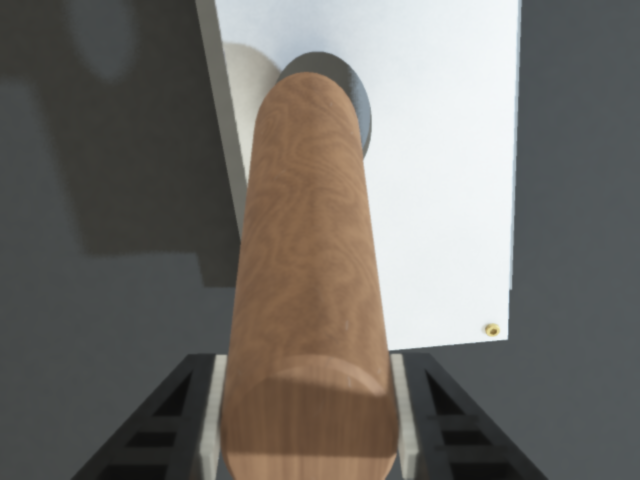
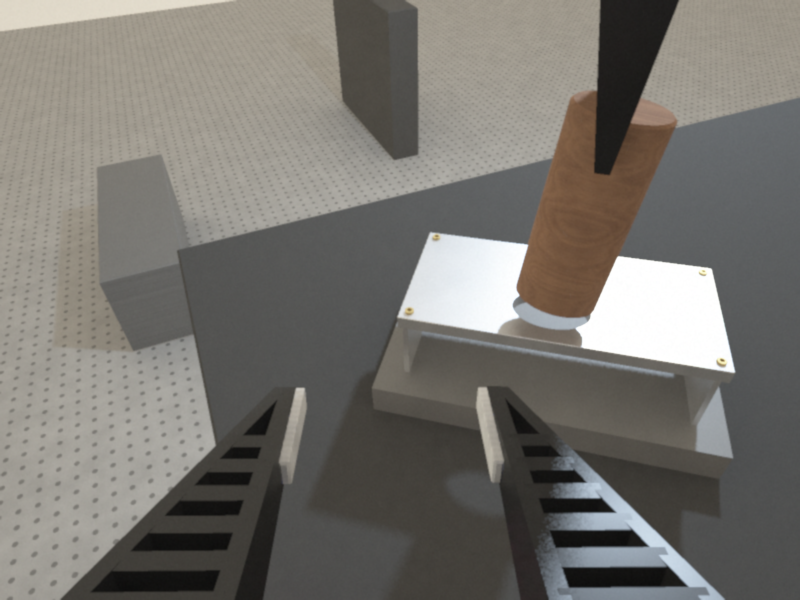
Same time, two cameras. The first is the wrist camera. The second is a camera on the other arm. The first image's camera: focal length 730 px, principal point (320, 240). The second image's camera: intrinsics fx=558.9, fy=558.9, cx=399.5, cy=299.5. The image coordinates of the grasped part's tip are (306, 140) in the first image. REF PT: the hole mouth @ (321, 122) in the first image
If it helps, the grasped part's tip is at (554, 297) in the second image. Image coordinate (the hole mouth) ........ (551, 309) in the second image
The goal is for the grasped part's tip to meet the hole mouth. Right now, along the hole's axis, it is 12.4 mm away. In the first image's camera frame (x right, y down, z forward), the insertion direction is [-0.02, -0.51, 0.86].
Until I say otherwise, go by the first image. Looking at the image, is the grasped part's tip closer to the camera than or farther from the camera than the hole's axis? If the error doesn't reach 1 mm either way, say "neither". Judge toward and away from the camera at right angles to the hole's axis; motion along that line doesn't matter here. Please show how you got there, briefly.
The first image: tip at (306, 140), hole at (321, 122)
The second image: tip at (554, 297), hole at (551, 309)
Let g be the gap along the axis, d the offset away from the first image's camera, and s the offset to the right in the first image
s ≈ -4.3 mm
In the first image it looks 4.9 mm out along the axis: 0.37 g + 0.93 d + 0.02 s = 4.9
In the second image it looks 6.4 mm out along the axis: 0.75 g - 0.01 d + 0.66 s = 6.4
Solving: g = 12.3 mm, d = 0.5 mm
Answer: neither

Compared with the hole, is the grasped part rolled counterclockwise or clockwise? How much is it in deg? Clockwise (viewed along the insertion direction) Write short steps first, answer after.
Across its tip, its midline runs from (258, 140) to (354, 140)
Matched to the hole, that would run from (258, 145) to (354, 135)
So it's rolled about 6° clockwise
Answer: Clockwise, 6°

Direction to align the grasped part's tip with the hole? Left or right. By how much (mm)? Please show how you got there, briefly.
Tip at (306, 140), hole at (321, 122)
Gap along the axis ≈ 12.4 mm
Pushed straight in, it lands at (306, 124)
Its miss has a component of 14.5 px left
Scale that way ≈ 3.41 px/mm
Offset = 14.5 / 3.41 = 4.3 mm
Answer: Right, 4.3 mm

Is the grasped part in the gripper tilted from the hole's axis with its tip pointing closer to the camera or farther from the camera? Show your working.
If it were straight, the grasped part would be seen about 23° from end-on
It's seen about 29° from end-on
Its back end leans 29 - 23 = 6° farther from the camera, so its tip points closer to the camera
Answer: Closer

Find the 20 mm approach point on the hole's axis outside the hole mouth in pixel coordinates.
(322, 149)

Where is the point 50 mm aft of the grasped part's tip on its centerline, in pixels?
(307, 249)

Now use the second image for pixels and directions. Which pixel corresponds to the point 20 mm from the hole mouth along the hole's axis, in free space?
(557, 281)

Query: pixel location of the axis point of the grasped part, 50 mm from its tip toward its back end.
(582, 219)

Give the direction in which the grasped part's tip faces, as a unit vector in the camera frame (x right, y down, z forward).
[-0.07, 0.72, 0.69]

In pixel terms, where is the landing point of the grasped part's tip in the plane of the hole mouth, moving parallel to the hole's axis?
(550, 314)
